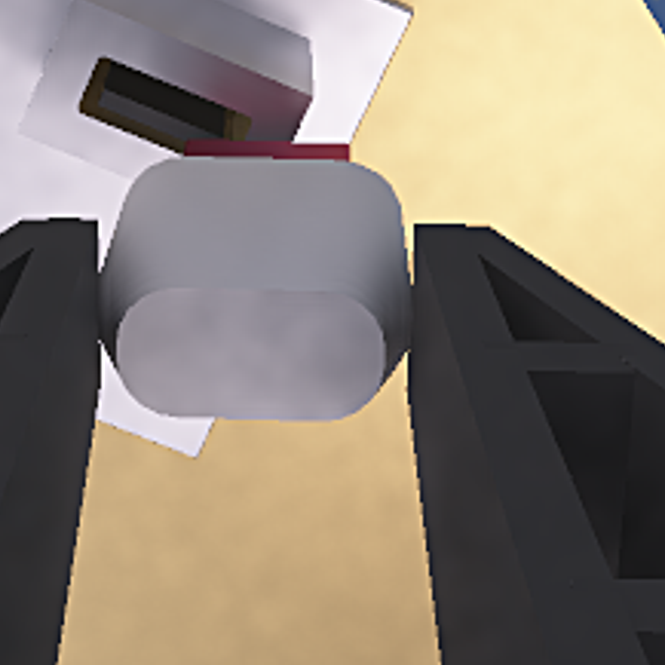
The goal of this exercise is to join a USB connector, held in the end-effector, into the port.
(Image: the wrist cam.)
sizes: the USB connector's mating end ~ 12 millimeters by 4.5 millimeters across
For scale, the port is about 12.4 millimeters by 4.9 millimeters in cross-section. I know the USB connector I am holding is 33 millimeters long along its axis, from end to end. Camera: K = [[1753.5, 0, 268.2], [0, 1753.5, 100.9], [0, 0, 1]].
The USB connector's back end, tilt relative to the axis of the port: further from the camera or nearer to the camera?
Nearer
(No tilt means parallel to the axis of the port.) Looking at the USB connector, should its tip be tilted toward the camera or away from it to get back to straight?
toward
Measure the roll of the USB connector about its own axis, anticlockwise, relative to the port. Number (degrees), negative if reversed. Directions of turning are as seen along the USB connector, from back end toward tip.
23
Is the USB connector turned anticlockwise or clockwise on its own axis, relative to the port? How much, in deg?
Anticlockwise, 23°
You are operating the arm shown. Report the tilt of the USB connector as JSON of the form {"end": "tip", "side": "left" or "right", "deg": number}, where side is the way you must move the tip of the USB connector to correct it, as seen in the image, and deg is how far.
{"end": "tip", "side": "left", "deg": 2}
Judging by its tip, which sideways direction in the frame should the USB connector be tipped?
Left
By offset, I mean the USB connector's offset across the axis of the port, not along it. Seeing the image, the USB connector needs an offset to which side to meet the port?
The left
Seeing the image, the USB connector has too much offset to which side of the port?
The right
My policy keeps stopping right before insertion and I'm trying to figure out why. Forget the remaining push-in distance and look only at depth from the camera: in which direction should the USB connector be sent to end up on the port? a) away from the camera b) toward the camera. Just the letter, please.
b
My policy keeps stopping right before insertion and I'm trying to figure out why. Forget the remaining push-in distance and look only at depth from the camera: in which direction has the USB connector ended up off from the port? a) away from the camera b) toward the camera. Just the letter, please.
a
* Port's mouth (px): (164, 115)
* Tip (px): (267, 169)
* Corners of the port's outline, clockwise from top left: (99, 54), (254, 118), (228, 174), (75, 111)
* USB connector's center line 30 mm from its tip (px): (252, 334)
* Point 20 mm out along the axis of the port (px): (145, 219)
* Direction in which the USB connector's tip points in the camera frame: [0.03, -0.28, 0.96]
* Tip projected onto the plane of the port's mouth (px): (268, 155)
